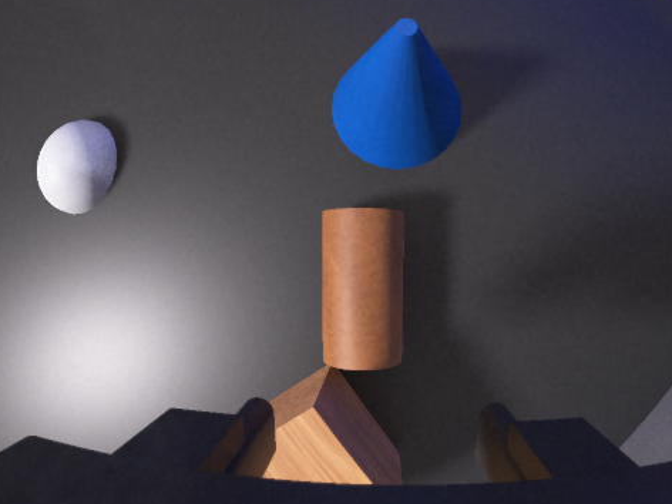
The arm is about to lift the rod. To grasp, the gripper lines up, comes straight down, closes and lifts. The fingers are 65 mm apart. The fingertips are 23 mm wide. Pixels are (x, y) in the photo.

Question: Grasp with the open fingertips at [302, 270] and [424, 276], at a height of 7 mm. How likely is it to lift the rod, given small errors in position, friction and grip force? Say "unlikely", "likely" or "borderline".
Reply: likely
